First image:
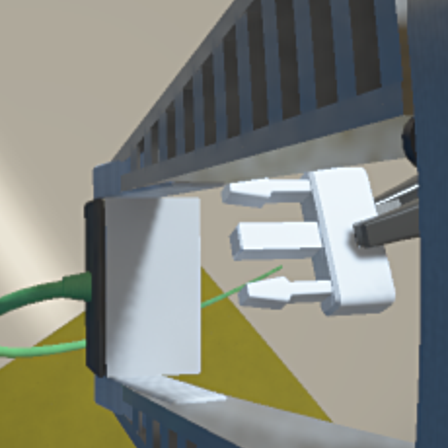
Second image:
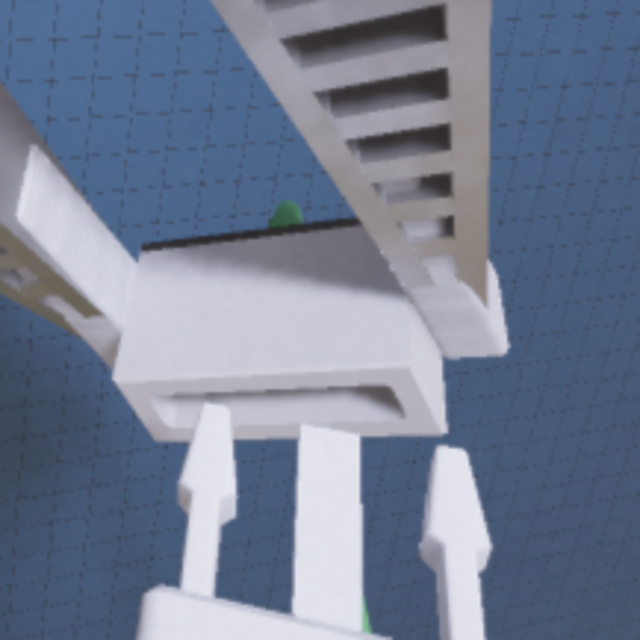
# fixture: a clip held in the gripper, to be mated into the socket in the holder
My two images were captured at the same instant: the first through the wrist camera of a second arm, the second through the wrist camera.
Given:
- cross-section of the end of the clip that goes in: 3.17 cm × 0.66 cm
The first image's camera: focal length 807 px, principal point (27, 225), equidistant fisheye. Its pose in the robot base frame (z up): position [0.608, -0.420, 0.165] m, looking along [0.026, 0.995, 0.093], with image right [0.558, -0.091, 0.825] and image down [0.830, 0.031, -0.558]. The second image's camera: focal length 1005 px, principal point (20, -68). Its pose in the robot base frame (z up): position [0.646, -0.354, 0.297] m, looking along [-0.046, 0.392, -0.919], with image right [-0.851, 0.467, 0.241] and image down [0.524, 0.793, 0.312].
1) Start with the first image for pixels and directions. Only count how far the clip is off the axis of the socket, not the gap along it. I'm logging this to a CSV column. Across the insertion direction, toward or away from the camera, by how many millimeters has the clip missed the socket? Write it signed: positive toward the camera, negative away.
5.9
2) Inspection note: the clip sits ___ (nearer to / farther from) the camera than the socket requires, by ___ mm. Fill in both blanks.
Nearer to, 5.9 mm
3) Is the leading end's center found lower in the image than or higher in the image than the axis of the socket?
Higher
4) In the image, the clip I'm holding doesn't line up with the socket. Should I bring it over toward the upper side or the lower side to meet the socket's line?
lower
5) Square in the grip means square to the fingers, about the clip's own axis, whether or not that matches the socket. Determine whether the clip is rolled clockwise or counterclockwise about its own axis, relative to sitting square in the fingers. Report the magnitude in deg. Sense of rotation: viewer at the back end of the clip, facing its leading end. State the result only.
27° clockwise
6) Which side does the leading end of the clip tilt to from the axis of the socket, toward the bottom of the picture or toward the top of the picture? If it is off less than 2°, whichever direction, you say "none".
none
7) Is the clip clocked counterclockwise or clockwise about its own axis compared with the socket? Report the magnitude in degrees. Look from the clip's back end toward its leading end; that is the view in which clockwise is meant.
23° clockwise
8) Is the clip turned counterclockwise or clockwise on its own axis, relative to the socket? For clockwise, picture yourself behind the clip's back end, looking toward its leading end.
Clockwise
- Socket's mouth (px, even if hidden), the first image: (192, 284)
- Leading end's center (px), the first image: (234, 242)
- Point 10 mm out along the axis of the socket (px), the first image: (232, 283)
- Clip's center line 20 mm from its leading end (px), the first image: (313, 240)
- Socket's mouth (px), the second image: (271, 407)
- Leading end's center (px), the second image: (328, 441)
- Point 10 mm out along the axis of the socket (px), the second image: (265, 484)
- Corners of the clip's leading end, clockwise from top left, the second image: (202, 402), (467, 450), (458, 483), (202, 433)
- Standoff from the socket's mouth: 8.5 mm
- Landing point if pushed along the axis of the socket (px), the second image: (330, 375)
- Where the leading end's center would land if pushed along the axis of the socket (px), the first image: (199, 242)
